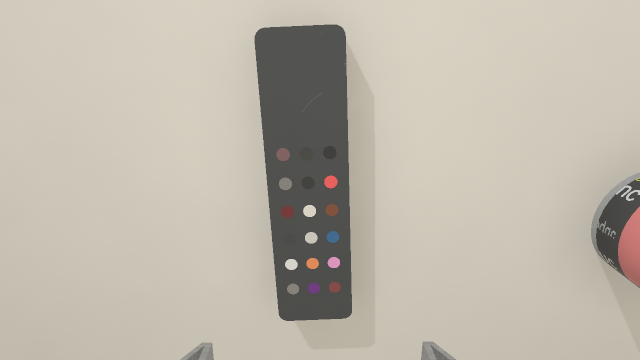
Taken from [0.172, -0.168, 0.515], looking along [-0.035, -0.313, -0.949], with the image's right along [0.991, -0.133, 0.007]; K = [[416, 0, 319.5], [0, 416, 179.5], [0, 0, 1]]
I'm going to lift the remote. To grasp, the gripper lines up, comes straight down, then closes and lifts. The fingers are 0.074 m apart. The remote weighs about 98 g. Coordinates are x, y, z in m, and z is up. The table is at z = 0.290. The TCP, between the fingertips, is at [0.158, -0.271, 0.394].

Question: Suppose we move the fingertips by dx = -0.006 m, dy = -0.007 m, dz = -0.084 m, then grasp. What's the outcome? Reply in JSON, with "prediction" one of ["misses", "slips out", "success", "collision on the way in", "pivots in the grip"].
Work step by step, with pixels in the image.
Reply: Open fingertips: [241, 256] and [375, 256]
Their height above the table: 0.021 m
Way in: clear.
Between the pads: nothing. They close 0.003 m short of it.
Answer: {"prediction": "misses"}

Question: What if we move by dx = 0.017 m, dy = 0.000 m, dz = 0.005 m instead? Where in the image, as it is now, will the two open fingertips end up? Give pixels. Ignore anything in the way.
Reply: [259, 358] and [476, 357]

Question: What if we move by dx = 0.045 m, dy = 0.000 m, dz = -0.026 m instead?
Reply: [335, 296] and [516, 295]

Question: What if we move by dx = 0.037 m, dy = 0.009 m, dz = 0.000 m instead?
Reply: [312, 318] and [526, 317]
